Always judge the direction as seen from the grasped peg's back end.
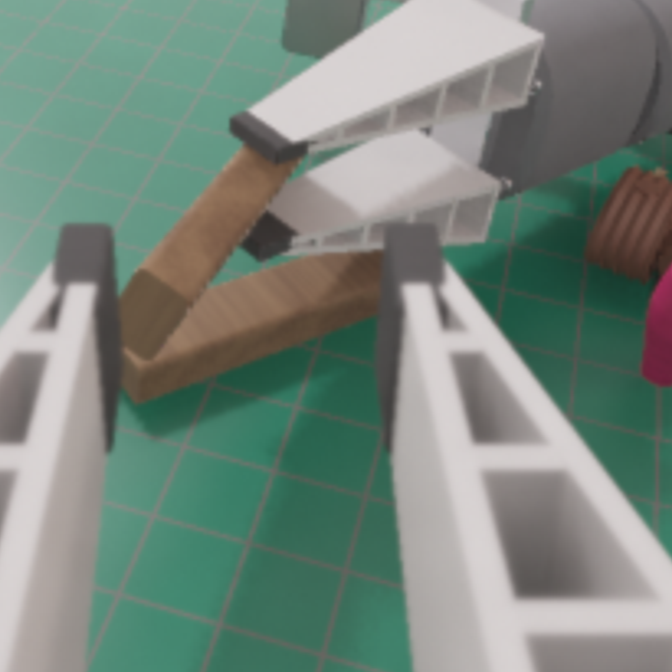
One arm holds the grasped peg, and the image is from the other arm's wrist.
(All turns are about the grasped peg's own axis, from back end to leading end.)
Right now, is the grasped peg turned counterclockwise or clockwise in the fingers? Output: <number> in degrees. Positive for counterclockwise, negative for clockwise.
21

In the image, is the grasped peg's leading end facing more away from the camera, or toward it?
Toward

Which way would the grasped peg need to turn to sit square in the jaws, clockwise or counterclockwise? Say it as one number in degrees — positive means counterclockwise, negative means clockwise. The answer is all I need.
-21
